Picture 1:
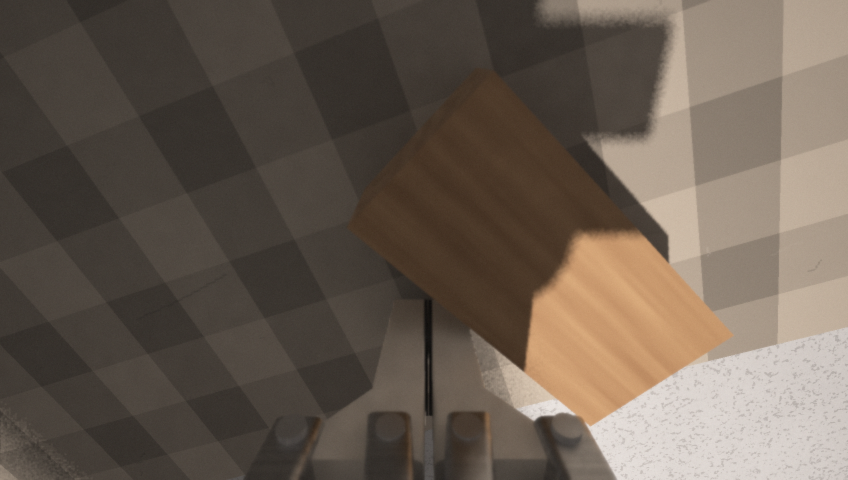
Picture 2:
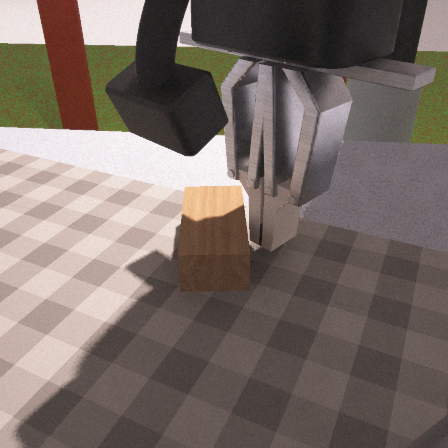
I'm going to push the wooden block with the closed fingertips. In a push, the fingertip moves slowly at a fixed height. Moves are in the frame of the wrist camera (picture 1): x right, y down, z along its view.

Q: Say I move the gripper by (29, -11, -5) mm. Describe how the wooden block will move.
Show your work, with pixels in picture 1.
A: The push goes from (428, 338) to (548, 299).
In picture 1, it goes mostly right.
The center of mass is at (536, 257). Projected to the push's height, it's at (532, 250).
The push's line passes below the center of mass.
Pushing right, below the center of mass, turns it counterclockwise.
Answer: It slides, and turns counterclockwise by about 35° (seen from above).

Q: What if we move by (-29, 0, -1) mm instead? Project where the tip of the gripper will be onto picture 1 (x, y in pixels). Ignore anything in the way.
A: (314, 338)

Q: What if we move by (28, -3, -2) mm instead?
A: (540, 326)

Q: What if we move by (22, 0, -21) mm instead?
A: (536, 363)
